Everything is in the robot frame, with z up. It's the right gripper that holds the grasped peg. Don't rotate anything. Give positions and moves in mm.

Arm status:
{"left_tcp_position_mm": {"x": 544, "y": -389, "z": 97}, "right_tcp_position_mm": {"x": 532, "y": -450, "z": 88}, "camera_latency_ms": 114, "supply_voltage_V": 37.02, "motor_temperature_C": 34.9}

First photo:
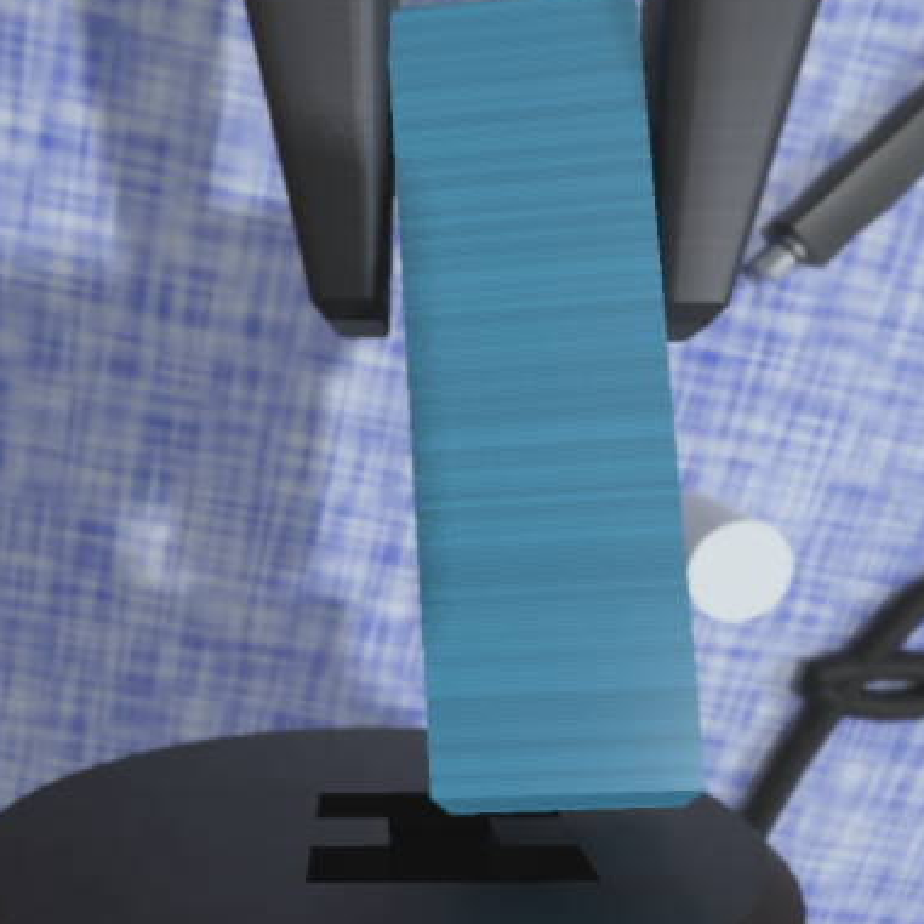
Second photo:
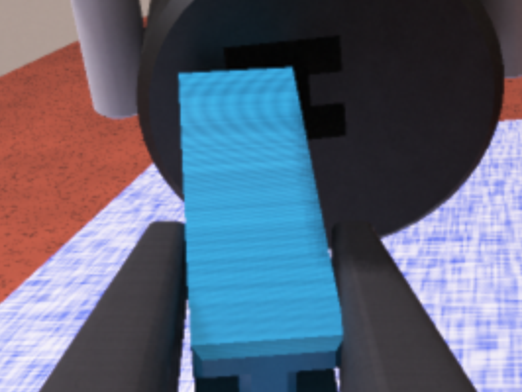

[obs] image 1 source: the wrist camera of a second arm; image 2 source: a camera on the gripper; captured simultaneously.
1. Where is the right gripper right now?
{"x": 532, "y": -450, "z": 88}
